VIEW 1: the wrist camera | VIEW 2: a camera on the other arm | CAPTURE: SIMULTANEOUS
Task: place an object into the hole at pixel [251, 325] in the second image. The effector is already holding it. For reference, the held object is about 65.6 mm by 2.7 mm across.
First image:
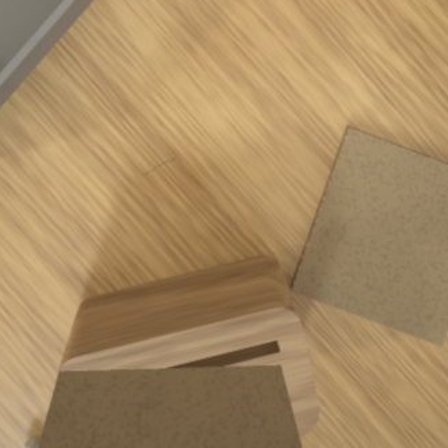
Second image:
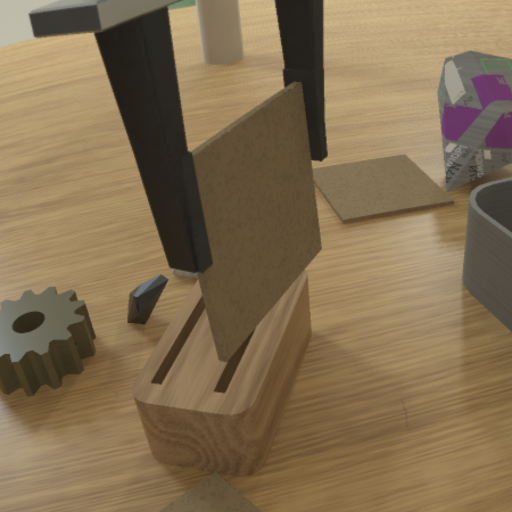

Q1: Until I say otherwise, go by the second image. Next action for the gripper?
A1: Tilt the object's back end 3° to the right, pivoting on its leading end. Roll it 13° anticlockwise, as seen from its back end. Shift the object 9.0 mm to the left and 3.3 mm further from the camera. Then push it straight in.
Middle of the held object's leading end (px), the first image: [171, 371]
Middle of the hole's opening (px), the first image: [178, 371]
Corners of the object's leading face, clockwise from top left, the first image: [59, 370], [280, 364], [280, 373], [59, 379]
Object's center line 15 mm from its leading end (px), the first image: [170, 422]
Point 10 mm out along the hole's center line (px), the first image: [178, 399]
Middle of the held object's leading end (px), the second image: [275, 299]
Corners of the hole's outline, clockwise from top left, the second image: [272, 270], [282, 271], [225, 393], [213, 391]
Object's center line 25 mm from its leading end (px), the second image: [264, 232]
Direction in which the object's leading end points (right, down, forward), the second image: [0.12, 0.76, 0.64]
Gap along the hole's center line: 11.7 mm
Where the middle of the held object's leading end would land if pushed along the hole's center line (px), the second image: [278, 327]
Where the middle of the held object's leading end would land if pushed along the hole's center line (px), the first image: [171, 341]
